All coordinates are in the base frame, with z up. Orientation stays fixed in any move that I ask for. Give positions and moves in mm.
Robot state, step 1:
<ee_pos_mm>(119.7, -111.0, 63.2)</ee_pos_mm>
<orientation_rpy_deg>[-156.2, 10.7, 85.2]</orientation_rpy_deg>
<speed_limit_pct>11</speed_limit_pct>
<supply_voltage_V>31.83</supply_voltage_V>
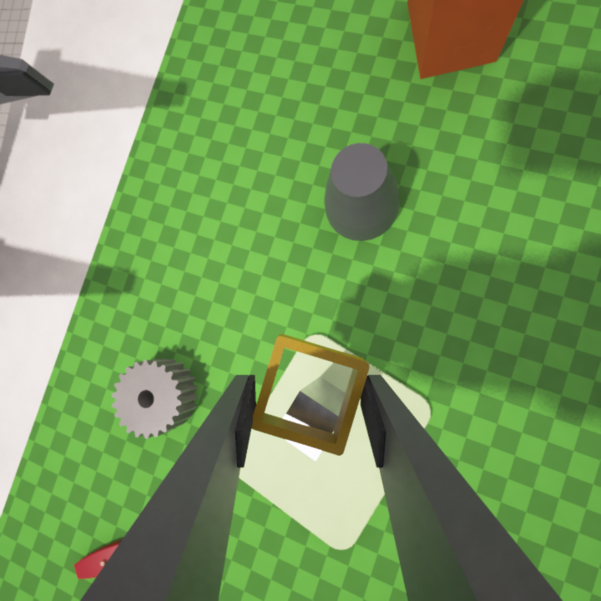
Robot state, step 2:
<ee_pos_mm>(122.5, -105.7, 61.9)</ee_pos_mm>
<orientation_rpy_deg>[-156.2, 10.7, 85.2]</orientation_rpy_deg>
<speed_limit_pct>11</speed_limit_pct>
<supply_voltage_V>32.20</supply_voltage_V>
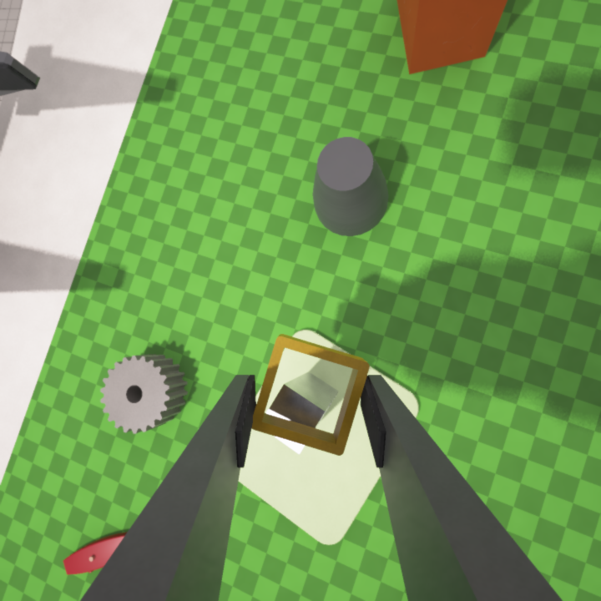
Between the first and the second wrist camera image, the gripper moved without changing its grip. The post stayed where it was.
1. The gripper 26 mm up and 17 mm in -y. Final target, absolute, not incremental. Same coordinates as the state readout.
(122.5, -122.7, 87.9)
